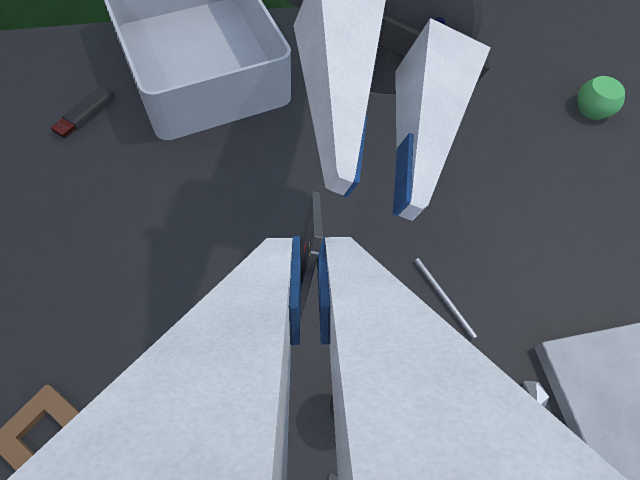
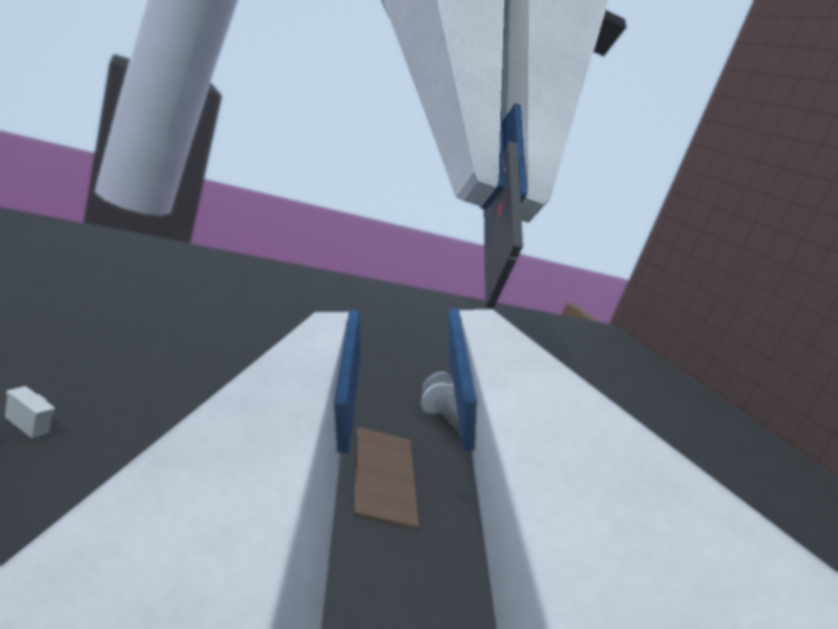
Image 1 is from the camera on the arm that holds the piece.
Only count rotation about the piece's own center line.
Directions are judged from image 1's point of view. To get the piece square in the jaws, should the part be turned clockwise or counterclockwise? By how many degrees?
14.1 degrees counterclockwise

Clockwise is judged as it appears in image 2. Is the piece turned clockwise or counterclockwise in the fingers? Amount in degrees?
14.1 degrees counterclockwise

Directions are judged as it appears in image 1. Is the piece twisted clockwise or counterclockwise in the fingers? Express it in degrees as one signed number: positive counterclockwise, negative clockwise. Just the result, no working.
-14.1

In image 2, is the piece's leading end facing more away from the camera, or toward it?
toward
